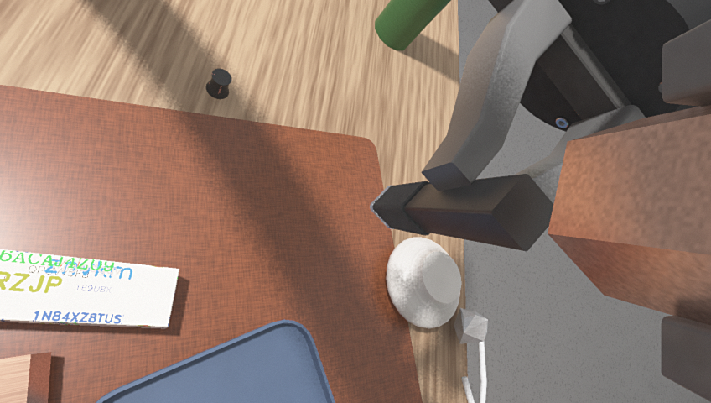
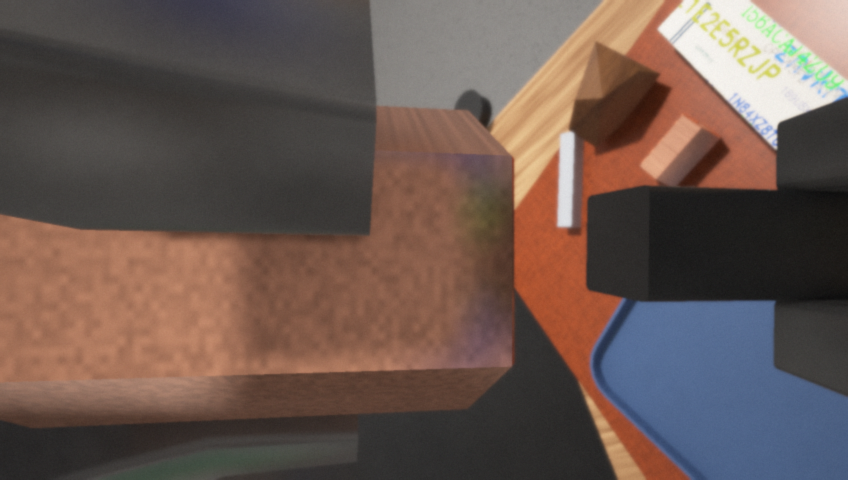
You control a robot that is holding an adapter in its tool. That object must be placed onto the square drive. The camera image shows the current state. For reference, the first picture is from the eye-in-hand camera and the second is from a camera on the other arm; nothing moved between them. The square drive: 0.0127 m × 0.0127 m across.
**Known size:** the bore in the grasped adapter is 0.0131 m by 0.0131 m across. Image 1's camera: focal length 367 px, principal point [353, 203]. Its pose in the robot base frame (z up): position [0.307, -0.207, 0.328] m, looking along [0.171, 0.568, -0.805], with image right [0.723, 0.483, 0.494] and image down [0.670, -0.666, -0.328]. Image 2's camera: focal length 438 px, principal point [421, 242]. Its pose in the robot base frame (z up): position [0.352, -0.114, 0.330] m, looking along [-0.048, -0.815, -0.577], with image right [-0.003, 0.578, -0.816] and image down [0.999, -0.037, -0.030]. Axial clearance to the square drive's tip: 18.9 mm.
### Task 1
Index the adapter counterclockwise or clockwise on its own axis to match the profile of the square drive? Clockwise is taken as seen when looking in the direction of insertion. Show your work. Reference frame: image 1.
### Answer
Across its leading end, its midline runs from [603, 130] to [637, 279]
Matched to the square drive, that would run from [574, 149] to [663, 259]
So it's rolled about 28° clockwise
Answer: Counterclockwise

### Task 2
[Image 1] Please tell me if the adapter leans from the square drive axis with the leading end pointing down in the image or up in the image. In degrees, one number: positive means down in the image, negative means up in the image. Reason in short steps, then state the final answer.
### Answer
Leading end at [620, 206]
10 mm back along its center line: [683, 207]
If it were straight, that would be at [684, 207]
The difference has a component of 0.7 px down in the image
At about 6.8 px/mm, that's 0.7 / 6.8 = 0.1 mm
Its back end leans asin(0.1 / 10) = 1° that way, so its leading end points up in the image
Answer: -1

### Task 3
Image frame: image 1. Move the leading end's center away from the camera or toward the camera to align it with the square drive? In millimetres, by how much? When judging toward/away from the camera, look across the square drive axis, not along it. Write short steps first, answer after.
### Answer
Image 1: leading end at [620, 206], square drive at [526, 212]
Image 2: leading end at [470, 258], square drive at [614, 243]
Let g be the gap along the axis, d the offset away from image 1's camera, and s the offset downward in image 1
s ≈ -1.7 mm
In image 1 it looks 14.8 mm out along the axis: 0.62 g + 0.79 d + 0.01 s = 14.8
In image 2 it looks 13.8 mm out along the axis: 0.84 g - 0.37 d + 0.39 s = 13.8
Solving: g = 18.9 mm, d = 3.9 mm
Answer: Toward, 3.9 mm
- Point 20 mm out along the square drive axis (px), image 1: [607, 215]
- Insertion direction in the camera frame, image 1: [-0.23, -0.01, 0.97]
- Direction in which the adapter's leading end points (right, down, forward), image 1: [-0.22, -0.02, 0.98]
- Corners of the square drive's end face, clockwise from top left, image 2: [587, 195], [649, 183], [648, 303], [585, 290]
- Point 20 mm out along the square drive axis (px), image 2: [451, 241]
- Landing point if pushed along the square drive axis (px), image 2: [634, 259]
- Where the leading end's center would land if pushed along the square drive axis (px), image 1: [542, 205]
